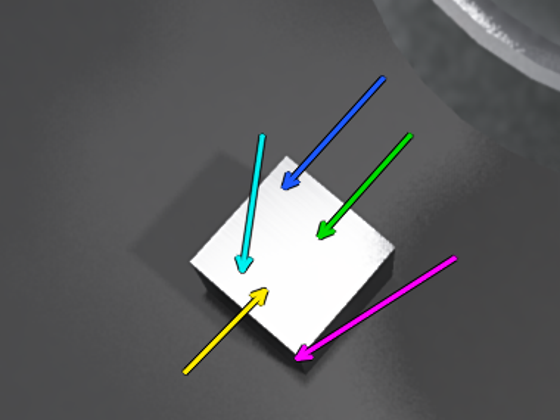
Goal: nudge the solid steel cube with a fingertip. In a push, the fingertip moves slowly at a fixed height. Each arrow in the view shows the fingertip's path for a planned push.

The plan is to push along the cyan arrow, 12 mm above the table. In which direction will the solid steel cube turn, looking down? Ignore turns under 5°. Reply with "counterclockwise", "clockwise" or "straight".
counterclockwise

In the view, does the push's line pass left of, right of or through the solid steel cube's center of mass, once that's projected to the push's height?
Left of it

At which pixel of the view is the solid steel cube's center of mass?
(296, 269)

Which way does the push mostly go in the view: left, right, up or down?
down
